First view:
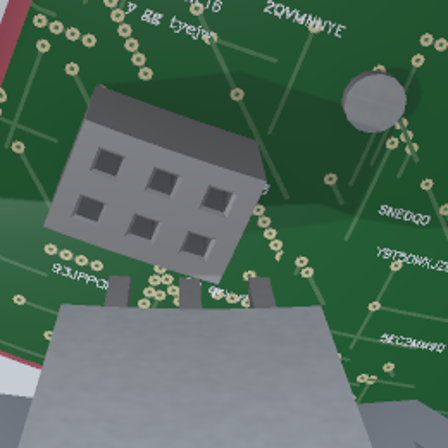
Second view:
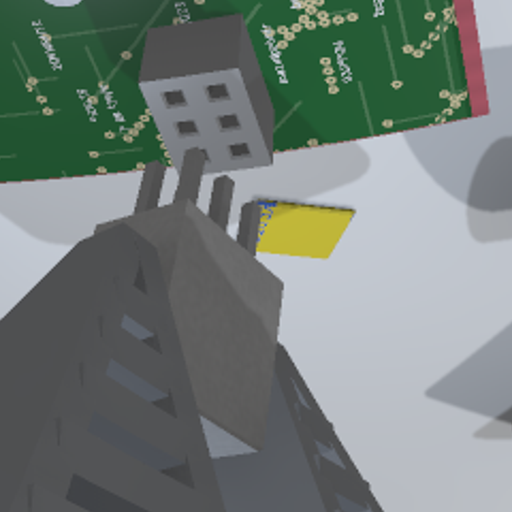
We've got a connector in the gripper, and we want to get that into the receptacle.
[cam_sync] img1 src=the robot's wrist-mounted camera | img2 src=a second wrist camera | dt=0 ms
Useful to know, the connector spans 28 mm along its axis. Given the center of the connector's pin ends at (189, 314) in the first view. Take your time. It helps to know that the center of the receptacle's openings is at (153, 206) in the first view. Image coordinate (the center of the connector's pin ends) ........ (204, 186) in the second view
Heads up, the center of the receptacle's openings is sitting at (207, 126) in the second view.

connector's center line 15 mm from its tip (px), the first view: (191, 430)
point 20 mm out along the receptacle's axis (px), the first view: (144, 336)
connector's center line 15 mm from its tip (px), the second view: (181, 305)
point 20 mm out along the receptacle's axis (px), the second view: (193, 261)
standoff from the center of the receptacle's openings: 13.0 mm
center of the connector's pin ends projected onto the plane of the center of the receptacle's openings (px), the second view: (212, 101)
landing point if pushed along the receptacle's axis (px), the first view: (187, 235)

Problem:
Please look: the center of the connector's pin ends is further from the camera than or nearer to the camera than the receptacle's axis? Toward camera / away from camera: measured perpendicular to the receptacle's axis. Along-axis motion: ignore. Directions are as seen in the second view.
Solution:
nearer

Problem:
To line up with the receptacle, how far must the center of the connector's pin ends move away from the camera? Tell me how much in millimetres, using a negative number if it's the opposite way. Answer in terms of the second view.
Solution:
4.2

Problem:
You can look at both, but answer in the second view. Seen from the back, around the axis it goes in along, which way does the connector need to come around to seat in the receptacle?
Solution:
Clockwise

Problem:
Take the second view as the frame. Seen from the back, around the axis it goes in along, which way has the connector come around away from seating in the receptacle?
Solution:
Counterclockwise

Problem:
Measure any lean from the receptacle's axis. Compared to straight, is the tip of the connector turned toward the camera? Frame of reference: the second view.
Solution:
Yes

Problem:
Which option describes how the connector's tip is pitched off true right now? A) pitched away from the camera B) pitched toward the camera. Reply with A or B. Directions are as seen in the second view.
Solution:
B

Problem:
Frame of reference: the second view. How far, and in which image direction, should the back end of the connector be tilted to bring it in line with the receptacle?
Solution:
4° to the right

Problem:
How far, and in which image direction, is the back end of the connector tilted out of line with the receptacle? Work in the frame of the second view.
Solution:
4° to the left

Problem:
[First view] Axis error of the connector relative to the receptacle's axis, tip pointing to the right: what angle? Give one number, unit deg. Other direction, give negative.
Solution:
0

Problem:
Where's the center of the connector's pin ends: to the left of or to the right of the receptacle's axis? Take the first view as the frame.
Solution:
right

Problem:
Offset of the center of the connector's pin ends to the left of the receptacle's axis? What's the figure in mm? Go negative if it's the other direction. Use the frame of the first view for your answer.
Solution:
-3.1
